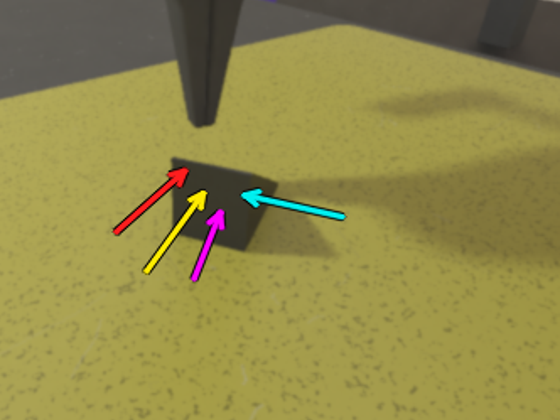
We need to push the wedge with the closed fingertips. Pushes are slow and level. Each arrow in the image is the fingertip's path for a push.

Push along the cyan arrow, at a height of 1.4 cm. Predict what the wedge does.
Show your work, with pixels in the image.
The push goes from (342, 216) to (244, 195).
In the image, it goes mostly left.
The center of mass is at (224, 194).
The push's line passes through the center of mass.
Pushing left, through the center of mass, slides it with almost no turn.
Answer: It slides along with almost no turn.
